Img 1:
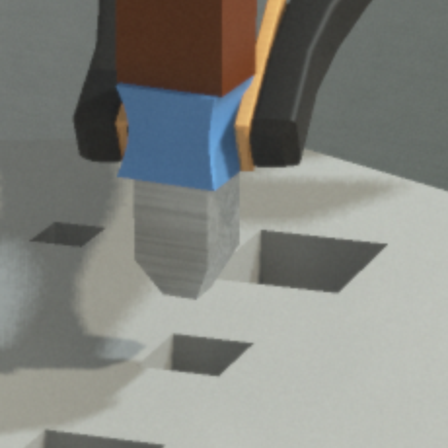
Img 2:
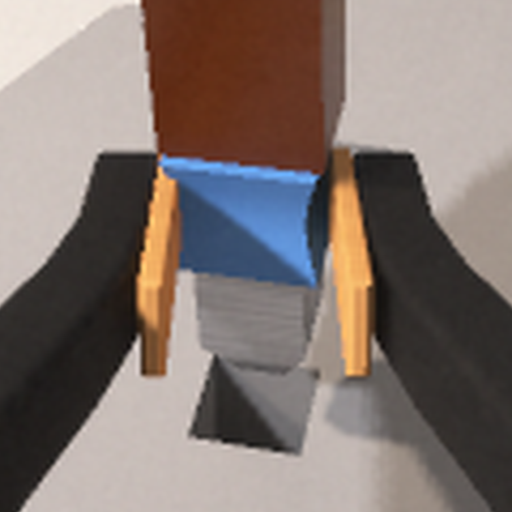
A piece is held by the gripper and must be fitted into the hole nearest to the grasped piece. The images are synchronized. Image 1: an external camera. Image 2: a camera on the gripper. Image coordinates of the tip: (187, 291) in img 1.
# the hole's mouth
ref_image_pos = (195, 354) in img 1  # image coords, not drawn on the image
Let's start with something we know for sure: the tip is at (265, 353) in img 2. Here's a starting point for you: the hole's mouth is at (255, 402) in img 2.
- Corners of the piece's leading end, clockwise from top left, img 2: (247, 333), (293, 339), (283, 374), (237, 367)
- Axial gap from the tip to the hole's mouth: 9.5 mm
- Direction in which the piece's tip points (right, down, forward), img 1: [-0.06, 0.94, 0.33]
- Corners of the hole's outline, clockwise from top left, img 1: (135, 366), (173, 333), (254, 343), (218, 376)
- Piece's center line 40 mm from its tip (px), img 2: (250, 63)

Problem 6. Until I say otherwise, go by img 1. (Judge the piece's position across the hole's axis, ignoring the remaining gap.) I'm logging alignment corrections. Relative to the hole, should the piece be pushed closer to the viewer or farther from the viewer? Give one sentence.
It should be pushed closer to the viewer.

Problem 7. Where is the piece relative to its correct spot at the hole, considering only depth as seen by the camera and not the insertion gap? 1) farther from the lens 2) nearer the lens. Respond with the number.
1
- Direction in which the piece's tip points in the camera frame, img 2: [0.04, 0.77, 0.64]
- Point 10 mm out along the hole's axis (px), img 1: (192, 290)
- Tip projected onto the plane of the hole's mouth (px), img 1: (189, 351)

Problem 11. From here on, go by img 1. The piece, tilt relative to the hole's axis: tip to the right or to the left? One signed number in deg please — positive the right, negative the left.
-2

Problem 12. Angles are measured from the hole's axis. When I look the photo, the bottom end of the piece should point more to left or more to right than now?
right

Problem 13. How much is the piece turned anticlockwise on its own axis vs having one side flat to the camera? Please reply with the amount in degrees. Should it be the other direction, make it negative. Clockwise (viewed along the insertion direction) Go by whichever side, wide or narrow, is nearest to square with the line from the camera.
-24
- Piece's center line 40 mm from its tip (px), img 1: (186, 27)
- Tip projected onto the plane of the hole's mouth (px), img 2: (265, 410)

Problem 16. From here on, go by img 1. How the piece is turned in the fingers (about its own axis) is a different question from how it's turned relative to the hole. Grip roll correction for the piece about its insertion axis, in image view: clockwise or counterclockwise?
counterclockwise

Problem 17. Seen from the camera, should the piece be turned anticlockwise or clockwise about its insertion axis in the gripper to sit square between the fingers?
Anticlockwise

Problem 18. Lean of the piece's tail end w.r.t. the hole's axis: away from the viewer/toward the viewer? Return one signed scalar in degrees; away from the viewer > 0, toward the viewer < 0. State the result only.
0
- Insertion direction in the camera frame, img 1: [-0.02, 0.94, 0.34]
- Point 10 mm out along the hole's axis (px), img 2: (255, 342)

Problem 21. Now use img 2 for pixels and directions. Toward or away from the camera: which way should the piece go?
Away from the camera
